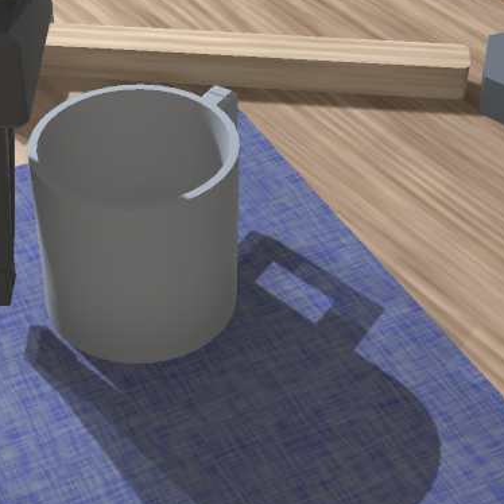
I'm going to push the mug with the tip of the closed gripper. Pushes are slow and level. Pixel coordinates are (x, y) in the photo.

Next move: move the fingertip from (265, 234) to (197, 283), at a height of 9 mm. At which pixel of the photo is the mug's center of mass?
(146, 227)

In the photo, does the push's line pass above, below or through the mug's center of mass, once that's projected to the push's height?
Below it

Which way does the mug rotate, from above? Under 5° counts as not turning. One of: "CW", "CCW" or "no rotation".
CW
